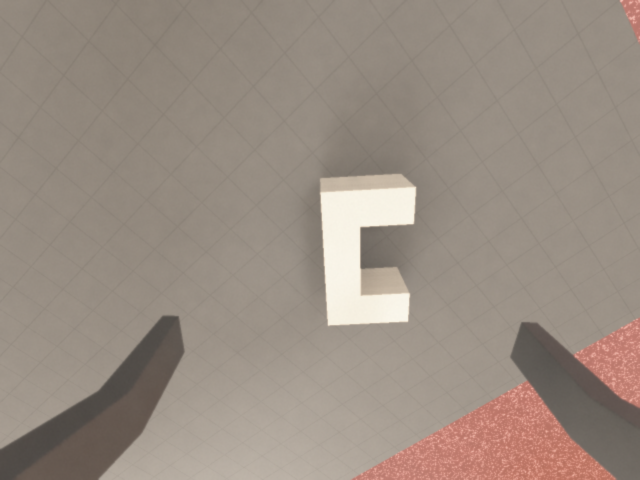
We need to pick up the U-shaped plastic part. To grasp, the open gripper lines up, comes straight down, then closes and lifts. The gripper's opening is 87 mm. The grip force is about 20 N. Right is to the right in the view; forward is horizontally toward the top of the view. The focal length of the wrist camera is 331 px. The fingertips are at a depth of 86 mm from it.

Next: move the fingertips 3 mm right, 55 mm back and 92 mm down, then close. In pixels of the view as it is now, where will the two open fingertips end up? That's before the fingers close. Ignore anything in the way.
(262, 306) and (411, 309)

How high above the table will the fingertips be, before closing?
12 mm

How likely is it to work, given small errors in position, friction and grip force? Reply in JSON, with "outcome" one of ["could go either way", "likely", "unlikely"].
{"outcome": "could go either way"}
